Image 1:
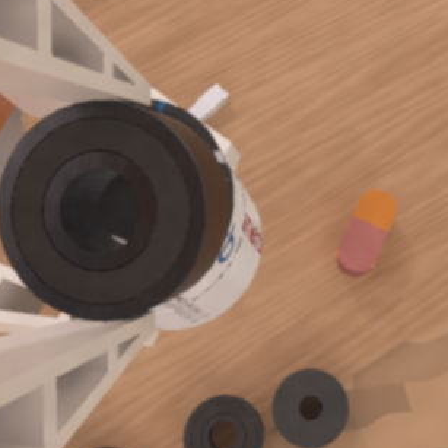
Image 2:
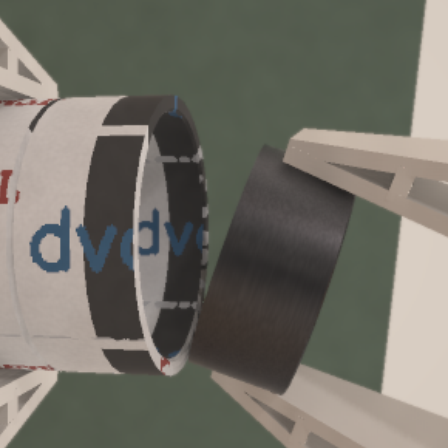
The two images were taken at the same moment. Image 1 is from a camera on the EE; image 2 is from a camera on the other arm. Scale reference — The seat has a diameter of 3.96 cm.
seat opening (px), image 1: x=122, y=193
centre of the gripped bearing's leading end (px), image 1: x=134, y=208
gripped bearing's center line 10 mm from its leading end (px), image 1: x=113, y=209
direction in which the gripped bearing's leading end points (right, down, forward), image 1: [0.13, -0.01, 0.99]
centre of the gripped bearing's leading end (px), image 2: x=228, y=252
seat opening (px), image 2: x=177, y=234
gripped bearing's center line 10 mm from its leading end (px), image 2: x=284, y=272
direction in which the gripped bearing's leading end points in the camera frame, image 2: [-0.94, -0.33, 0.07]
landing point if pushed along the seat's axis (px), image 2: x=189, y=252
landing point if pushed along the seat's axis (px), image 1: x=146, y=218
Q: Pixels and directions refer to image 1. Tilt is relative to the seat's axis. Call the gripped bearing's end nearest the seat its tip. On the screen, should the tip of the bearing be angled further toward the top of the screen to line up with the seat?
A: No
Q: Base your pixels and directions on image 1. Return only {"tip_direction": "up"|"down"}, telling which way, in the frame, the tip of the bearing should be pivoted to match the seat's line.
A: {"tip_direction": "down"}
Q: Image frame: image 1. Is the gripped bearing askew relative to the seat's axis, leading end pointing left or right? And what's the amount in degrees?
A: 1 degree right
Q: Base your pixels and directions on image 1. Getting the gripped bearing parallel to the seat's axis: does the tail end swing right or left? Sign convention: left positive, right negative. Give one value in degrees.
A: -1
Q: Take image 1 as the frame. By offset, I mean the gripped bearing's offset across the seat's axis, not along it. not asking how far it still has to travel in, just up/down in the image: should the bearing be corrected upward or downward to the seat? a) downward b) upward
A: b
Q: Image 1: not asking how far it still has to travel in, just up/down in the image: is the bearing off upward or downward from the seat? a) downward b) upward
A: a
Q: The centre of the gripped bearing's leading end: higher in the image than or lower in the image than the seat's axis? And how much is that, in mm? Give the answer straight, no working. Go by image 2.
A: 2.9 mm lower
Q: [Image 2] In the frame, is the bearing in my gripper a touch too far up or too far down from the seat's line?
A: down
